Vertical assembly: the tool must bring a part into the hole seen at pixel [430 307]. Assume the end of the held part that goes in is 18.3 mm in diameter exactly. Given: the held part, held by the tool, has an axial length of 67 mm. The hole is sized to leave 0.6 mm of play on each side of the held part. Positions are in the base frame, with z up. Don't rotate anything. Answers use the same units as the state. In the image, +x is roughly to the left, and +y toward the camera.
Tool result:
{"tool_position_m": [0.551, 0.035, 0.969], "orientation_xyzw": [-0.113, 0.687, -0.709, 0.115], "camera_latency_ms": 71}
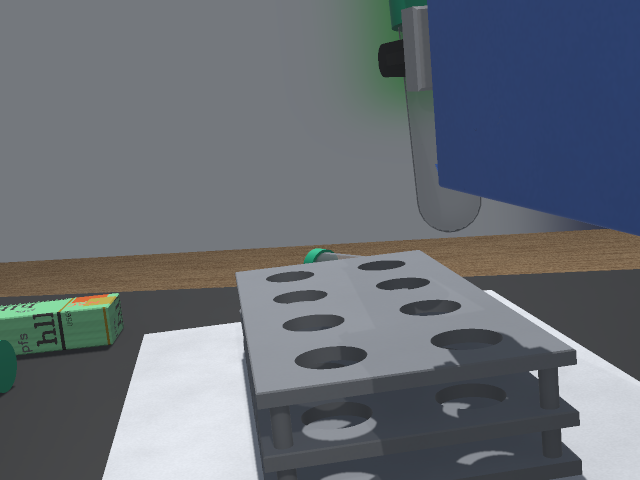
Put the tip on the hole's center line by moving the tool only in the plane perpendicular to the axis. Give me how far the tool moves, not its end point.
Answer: [0.007, -0.020, 0.000]
